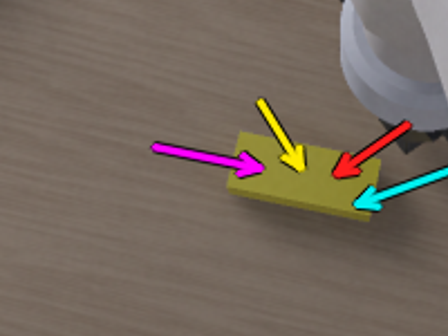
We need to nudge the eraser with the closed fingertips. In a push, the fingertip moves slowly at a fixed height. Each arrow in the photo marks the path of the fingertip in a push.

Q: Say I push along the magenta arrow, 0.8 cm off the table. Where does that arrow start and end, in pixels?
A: From (155, 147) to (258, 168)

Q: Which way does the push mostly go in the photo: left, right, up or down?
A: right

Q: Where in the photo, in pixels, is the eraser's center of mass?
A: (304, 176)

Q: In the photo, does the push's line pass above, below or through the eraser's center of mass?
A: Through it

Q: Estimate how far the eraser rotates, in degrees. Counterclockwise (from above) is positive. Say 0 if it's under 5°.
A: 0
